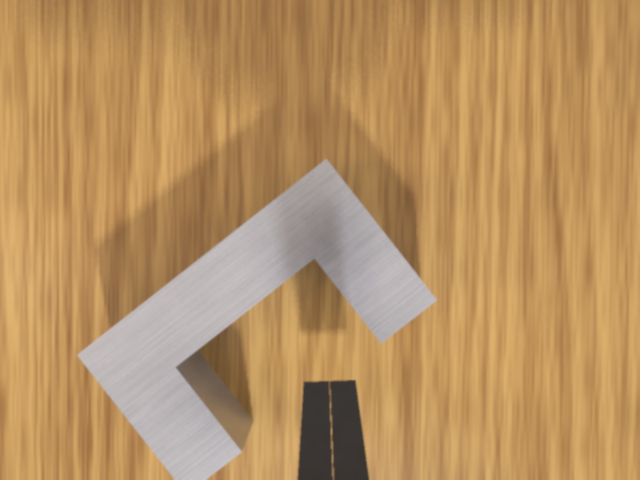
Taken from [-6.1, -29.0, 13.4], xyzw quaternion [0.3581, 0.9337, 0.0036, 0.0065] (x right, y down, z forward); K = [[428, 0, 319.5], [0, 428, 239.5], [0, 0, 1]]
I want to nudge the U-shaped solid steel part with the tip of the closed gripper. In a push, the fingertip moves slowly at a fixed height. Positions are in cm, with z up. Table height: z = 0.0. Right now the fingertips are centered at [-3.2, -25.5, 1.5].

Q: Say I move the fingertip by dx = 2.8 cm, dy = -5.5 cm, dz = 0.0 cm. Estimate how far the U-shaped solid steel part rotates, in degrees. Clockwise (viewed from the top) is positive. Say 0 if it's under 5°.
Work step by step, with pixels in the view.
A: The push goes from [330, 396] to [127, 316].
In the view, it goes mostly left.
The center of mass is at [251, 307]. Projected to the push's height, it's at [248, 310].
The push's line passes below the center of mass.
Pushing left, below the center of mass, turns it clockwise.
Answer: 28

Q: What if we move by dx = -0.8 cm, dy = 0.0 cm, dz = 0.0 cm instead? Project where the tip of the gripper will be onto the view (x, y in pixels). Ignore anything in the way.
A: [352, 376]
